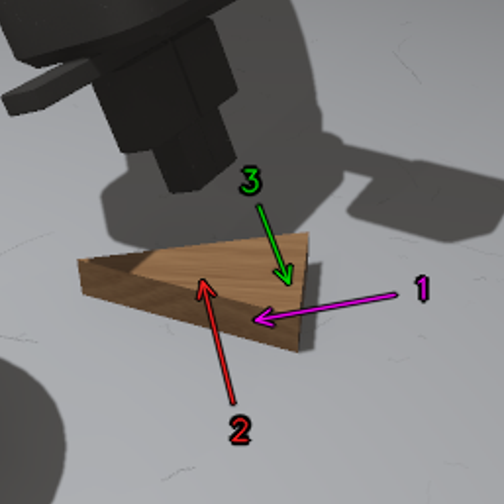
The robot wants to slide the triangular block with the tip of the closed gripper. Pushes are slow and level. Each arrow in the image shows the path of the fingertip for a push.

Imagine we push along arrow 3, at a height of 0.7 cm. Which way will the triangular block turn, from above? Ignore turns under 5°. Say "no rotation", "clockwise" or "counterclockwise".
clockwise
